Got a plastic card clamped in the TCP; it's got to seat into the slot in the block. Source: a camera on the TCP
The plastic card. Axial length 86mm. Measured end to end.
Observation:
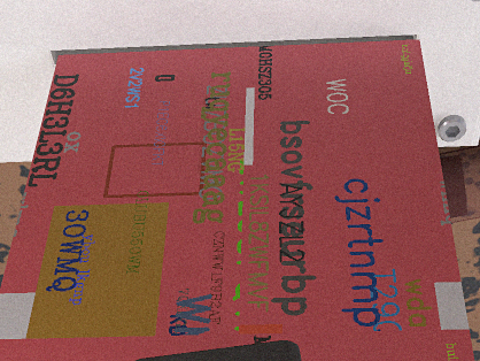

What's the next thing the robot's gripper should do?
Move the plastic card 0.8 mm left and 1.1 mm away from the camera. Then guide it straight in.
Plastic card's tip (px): (236, 49)
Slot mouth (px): (231, 51)
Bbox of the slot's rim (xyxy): [50, 35, 416, 65]
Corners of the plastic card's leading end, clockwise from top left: (67, 53), (409, 38), (409, 44), (69, 59)
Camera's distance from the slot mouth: 13.0 cm
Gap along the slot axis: 1.2 mm
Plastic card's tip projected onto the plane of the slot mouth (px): (237, 44)
